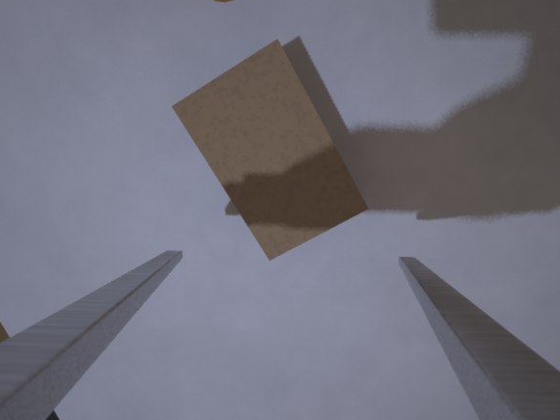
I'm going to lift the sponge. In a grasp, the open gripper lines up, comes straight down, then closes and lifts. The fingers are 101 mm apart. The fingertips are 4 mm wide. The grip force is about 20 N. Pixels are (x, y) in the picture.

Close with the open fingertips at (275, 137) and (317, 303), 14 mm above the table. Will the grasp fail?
Yes.
